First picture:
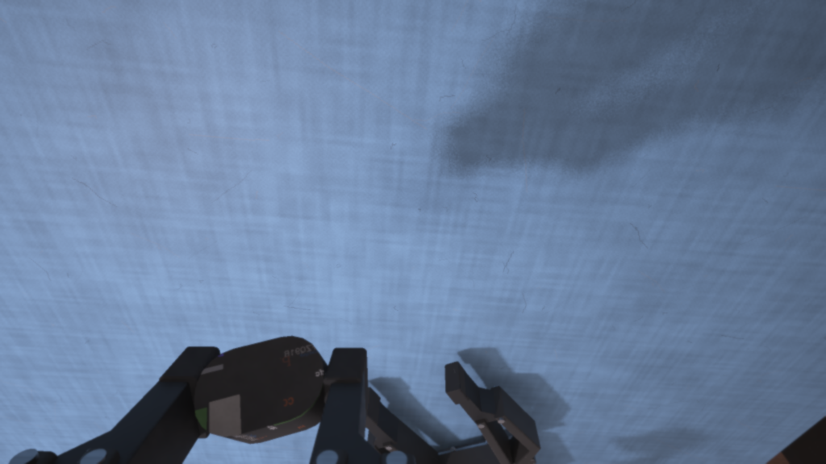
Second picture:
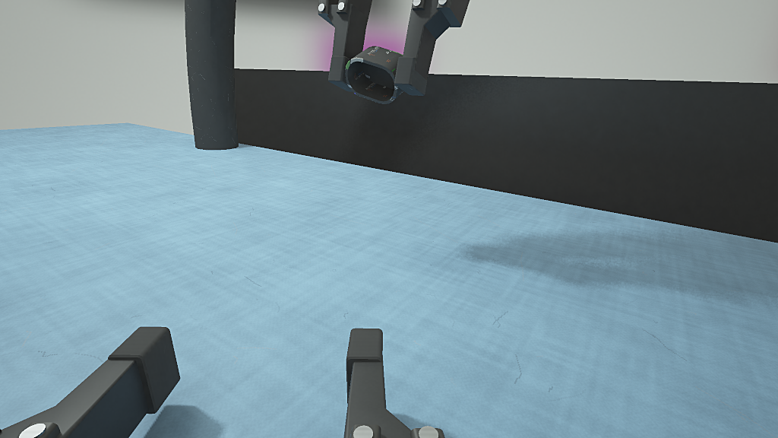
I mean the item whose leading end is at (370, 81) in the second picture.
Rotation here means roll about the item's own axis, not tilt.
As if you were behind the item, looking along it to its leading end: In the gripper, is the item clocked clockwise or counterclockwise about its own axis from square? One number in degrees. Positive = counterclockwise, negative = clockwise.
15

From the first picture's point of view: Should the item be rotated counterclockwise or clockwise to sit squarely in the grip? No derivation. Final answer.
Clockwise

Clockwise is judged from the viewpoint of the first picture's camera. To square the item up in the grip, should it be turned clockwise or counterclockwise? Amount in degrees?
15° clockwise

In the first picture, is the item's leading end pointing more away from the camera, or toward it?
Away
